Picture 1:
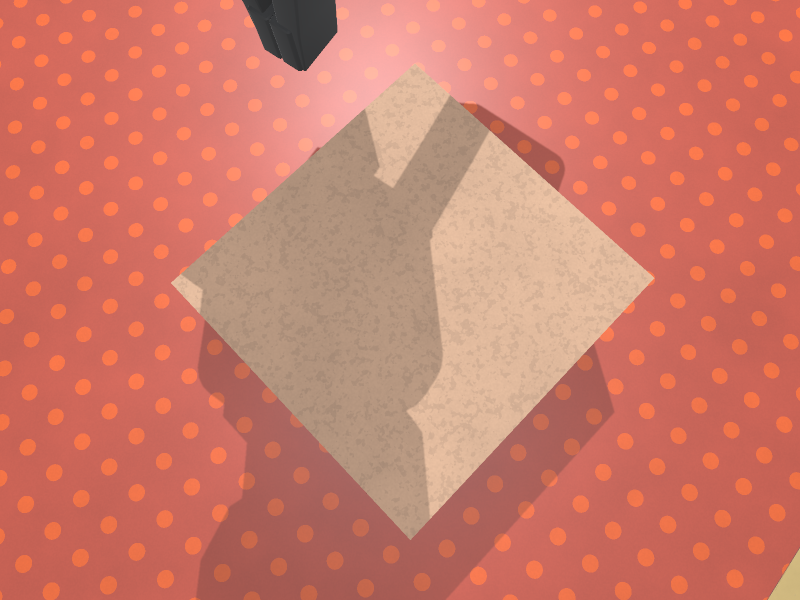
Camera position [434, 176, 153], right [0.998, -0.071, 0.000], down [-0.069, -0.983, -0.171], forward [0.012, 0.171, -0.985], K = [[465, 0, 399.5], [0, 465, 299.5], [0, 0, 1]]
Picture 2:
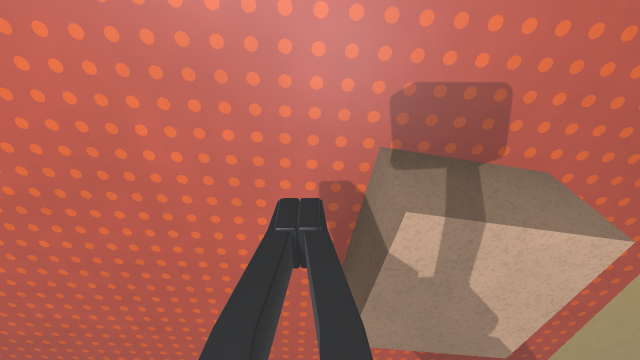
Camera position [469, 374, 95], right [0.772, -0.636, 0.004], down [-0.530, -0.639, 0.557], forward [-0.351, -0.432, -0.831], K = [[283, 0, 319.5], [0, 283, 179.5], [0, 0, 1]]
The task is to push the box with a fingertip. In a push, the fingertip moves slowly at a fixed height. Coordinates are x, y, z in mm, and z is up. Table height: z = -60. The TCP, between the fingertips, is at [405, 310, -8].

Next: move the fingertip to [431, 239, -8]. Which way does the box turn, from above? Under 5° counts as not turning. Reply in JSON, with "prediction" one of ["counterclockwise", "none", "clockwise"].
{"prediction": "none"}

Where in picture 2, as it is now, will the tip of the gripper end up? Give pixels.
[421, 268]

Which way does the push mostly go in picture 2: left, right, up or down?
right
